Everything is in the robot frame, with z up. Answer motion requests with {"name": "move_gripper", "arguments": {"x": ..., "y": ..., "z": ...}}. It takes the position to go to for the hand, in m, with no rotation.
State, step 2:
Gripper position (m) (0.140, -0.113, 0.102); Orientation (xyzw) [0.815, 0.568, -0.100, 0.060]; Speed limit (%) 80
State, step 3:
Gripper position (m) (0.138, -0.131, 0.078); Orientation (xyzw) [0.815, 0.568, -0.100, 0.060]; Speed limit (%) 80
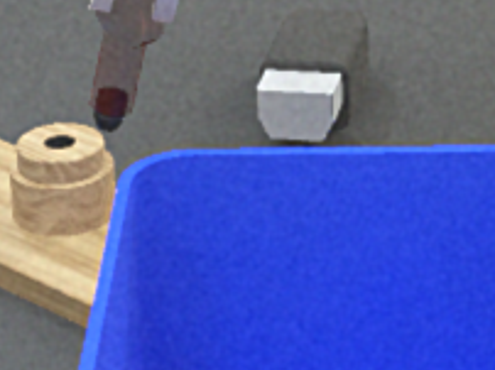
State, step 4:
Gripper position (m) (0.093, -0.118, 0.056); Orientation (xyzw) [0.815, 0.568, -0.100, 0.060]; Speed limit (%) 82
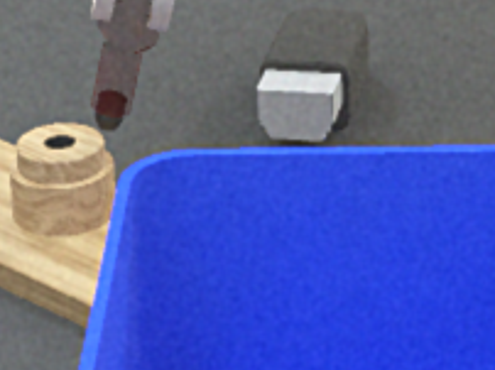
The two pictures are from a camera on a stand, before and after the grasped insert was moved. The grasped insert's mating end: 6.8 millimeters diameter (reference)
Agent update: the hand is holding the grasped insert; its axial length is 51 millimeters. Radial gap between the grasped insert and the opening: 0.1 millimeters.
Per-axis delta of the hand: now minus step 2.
(-0.047, -0.005, -0.046)
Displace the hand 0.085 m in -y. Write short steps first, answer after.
Now at (0.093, -0.118, 0.056)
Move by (0.000, -0.085, 0.000)
x: 0.093 + 0.000 = 0.093
y: -0.118 - 0.085 = -0.203
z: 0.056 + 0.000 = 0.056
=> {"name": "move_gripper", "arguments": {"x": 0.093, "y": -0.203, "z": 0.056}}
